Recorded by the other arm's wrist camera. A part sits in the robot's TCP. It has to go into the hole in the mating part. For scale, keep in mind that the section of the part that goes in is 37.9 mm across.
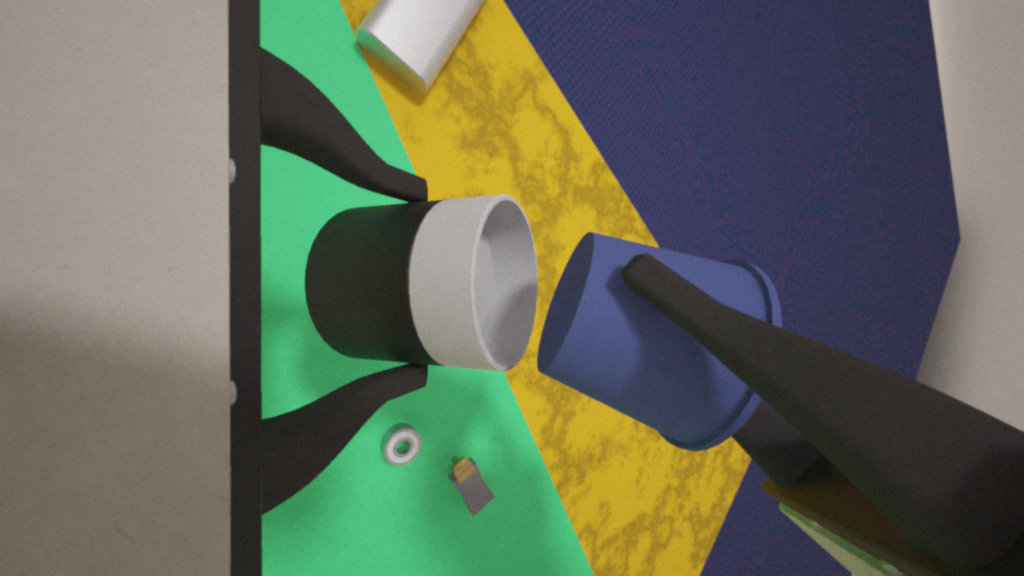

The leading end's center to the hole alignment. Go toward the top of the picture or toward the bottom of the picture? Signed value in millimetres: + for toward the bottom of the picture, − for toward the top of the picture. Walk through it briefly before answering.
Leading end at (562, 301), hole at (512, 283)
Gap along the axis ≈ 15.5 mm
Pushed straight in, it lands at (506, 300)
Its miss has a component of 17.1 px toward the bottom of the picture
Scale that way ≈ 3.62 px/mm
Offset = 17.1 / 3.62 = 4.7 mm
=> -4.7
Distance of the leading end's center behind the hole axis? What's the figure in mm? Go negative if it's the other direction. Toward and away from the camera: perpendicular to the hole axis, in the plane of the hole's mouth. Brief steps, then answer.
Leading end at (562, 301), hole at (512, 283)
Gap along the axis ≈ 15.5 mm
Pushed straight in, it lands at (506, 300)
Its miss has a component of 5.1 px toward the viewer
Scale that way ≈ 1.32 px/mm
Offset = 5.1 / 1.32 = 3.9 mm
=> -3.9
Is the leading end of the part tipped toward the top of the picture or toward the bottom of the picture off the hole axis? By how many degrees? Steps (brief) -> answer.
Leading end at (562, 301)
30 mm back along its center line: (670, 340)
If it were straight, that would be at (691, 303)
The difference has a component of 40.2 px toward the bottom of the picture
At about 4.09 px/mm, that's 40.2 / 4.09 = 9.8 mm
Its tail end leans asin(9.8 / 30) = 19° that way, so its leading end points toward the top of the picture
=> up, 19 degrees
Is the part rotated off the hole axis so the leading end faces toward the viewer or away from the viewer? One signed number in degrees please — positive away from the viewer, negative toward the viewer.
-24
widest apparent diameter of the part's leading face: 149 px
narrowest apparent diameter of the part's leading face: 28 px
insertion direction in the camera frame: [-0.93, -0.01, 0.36]
